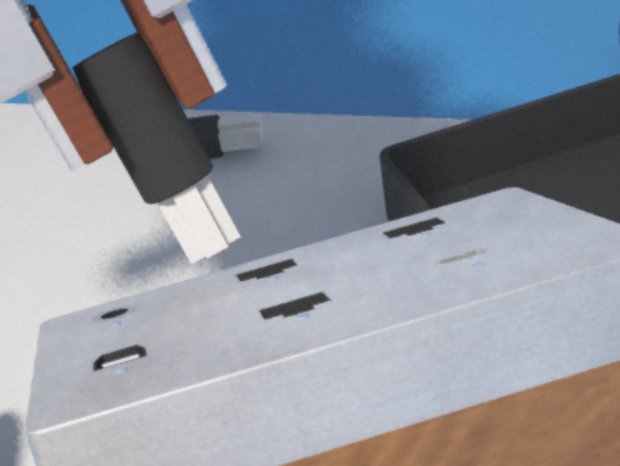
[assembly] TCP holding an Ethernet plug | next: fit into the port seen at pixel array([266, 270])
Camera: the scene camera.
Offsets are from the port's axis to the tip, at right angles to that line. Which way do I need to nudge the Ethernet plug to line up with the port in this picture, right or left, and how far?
Right, 9.2 mm
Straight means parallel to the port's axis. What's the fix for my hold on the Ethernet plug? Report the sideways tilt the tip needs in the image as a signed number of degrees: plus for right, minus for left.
-13°
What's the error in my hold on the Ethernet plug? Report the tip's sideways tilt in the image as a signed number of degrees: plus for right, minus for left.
13°
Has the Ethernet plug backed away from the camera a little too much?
Yes
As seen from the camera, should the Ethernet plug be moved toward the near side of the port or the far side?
near
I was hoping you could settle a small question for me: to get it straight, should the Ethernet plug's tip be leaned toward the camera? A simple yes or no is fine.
Yes
